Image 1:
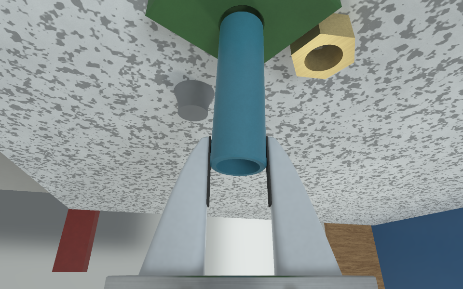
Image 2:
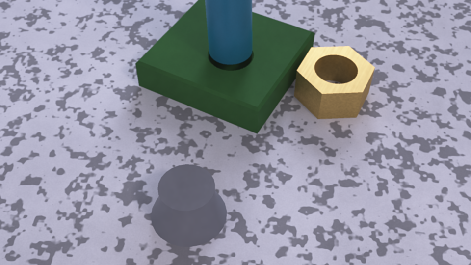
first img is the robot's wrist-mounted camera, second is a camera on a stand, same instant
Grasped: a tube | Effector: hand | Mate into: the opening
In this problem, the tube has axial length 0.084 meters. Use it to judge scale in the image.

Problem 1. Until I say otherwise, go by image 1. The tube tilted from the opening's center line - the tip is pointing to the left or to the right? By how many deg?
2° right
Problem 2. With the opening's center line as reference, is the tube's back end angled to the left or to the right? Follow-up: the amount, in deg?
2° left
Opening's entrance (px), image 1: (241, 25)
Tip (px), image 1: (241, 30)
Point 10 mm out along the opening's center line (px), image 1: (241, 38)
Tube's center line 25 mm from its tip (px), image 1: (240, 64)
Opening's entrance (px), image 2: (230, 55)
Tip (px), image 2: (230, 49)
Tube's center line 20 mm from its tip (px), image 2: (229, 21)
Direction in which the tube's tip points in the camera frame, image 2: [0.03, 0.66, 0.75]
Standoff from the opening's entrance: 3.8 mm
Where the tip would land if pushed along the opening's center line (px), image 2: (230, 55)
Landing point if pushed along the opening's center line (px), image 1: (241, 25)
